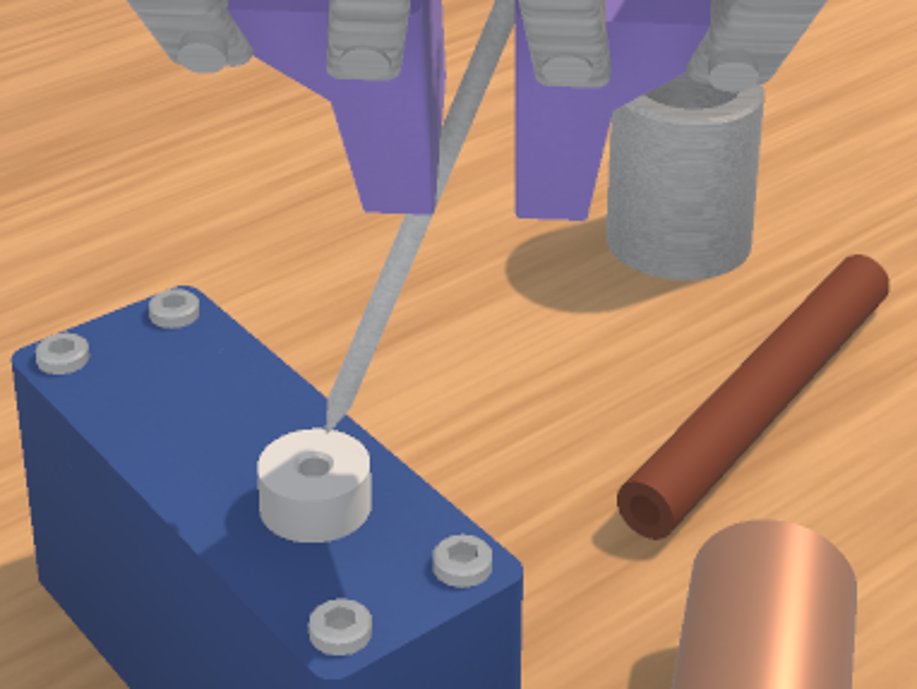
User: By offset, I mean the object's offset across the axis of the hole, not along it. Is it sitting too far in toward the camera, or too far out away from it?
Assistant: Too far out away from it
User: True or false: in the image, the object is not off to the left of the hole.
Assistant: True
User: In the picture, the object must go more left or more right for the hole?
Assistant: More left
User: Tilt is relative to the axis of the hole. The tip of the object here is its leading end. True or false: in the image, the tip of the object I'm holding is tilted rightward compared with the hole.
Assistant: False
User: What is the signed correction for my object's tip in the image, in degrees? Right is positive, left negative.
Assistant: 22°
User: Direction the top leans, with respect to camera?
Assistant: Away from the camera.
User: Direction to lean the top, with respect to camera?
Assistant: Toward the camera.
